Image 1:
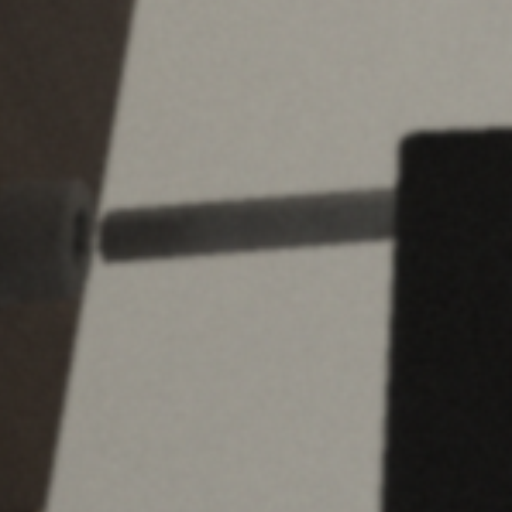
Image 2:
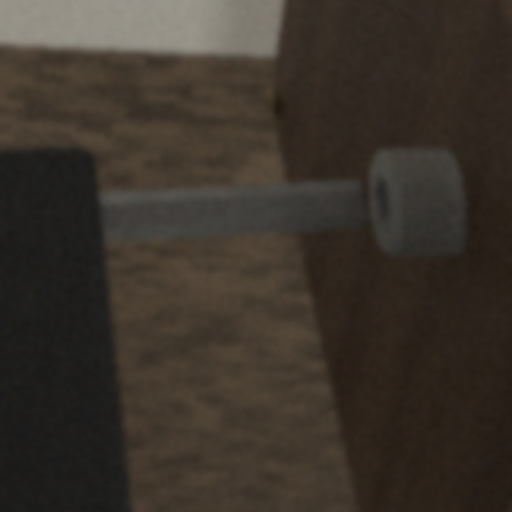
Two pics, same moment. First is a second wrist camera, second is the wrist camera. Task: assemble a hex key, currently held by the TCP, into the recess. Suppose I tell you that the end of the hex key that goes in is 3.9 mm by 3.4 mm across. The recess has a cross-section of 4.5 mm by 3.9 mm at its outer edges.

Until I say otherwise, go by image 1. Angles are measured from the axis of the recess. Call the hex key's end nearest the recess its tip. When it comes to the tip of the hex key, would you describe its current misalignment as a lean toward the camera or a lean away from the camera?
Away
